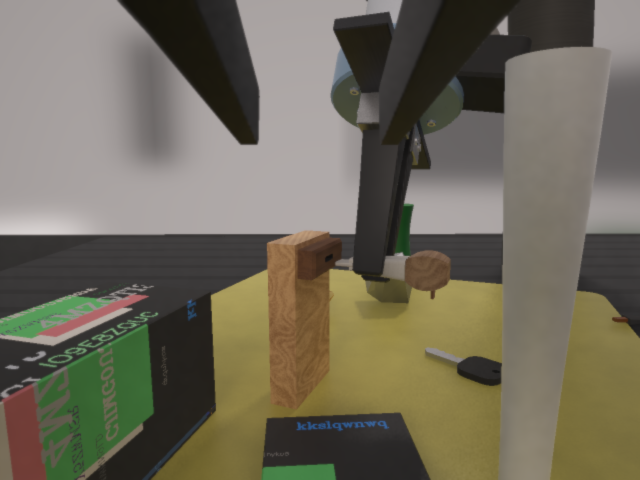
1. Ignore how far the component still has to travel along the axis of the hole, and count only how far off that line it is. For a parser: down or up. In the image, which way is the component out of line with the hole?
down

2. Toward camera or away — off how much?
4 mm away from the camera.

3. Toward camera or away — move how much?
4 mm toward the camera.

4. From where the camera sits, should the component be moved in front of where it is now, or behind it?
in front

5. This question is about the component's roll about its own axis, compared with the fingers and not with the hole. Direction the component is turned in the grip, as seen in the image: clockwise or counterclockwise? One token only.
counterclockwise

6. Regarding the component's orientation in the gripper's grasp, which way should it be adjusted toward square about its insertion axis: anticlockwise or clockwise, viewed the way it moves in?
Clockwise

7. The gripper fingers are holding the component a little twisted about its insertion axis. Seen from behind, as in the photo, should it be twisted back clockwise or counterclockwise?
Clockwise
